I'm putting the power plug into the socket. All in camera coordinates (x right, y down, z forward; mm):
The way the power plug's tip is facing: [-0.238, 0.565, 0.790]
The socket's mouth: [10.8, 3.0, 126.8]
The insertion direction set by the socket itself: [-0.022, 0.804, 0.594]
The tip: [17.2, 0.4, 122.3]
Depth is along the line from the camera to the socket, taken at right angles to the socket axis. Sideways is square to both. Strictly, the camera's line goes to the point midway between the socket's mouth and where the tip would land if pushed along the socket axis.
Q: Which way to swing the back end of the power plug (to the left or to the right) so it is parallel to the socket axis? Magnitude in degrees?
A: left, 15°

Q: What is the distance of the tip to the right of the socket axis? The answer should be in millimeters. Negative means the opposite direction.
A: +6.5

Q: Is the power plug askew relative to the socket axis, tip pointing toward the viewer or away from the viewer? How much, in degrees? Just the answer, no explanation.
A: away, 16°

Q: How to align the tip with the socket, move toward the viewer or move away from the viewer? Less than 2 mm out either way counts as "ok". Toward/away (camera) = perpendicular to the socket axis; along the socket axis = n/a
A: ok
